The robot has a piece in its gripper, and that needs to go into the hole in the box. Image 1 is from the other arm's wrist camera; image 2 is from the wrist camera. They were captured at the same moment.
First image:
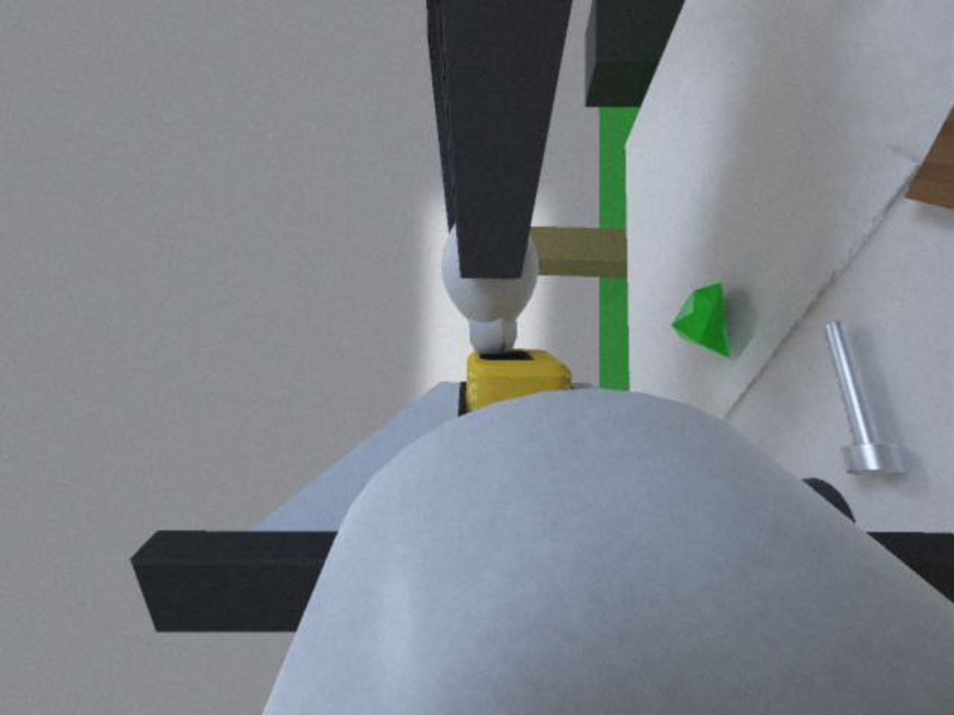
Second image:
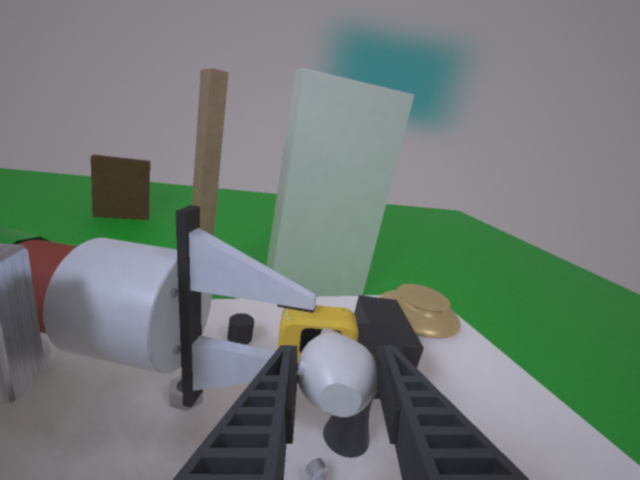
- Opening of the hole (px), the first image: (504, 355)
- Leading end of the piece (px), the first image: (495, 350)
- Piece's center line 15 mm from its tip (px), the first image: (492, 304)
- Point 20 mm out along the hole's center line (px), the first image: (506, 290)
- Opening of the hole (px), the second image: (320, 342)
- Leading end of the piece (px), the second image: (333, 340)
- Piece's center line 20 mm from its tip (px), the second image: (336, 363)
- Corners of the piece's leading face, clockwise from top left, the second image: (325, 327), (349, 337), (341, 352), (317, 342)
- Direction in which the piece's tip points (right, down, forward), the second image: [-0.02, -0.26, 0.96]
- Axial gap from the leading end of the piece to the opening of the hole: 1 mm
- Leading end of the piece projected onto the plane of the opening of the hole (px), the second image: (333, 339)
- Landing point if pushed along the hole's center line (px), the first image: (495, 352)
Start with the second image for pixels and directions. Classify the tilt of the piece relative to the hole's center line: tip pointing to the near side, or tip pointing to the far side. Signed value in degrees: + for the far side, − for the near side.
4
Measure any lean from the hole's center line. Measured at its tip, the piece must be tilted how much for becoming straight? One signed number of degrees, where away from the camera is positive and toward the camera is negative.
-4°
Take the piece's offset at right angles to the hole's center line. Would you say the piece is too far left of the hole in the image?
No
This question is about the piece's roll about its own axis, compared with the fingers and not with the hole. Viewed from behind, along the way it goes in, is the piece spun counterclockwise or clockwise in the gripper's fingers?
clockwise
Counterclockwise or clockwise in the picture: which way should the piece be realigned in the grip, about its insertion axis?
counterclockwise
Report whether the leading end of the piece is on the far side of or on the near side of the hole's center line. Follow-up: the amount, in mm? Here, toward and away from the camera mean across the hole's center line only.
2 mm to the near side
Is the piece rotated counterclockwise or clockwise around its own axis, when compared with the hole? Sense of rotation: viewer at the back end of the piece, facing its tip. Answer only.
Clockwise
